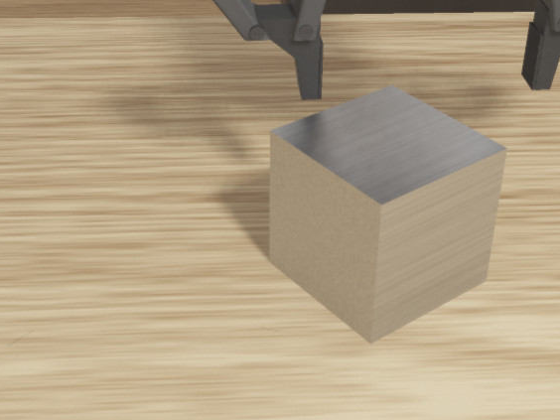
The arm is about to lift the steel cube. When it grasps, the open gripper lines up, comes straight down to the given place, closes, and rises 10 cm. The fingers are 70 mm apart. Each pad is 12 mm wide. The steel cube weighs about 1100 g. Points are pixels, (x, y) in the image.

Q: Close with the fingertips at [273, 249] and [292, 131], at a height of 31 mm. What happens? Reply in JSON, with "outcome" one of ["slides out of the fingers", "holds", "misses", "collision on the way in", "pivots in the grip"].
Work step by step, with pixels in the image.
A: Way in: clear.
The fingers overlap it by 20 mm from their tips.
They meet a corner or a slope.
That's too steep for friction to hold.
Answer: {"outcome": "slides out of the fingers"}
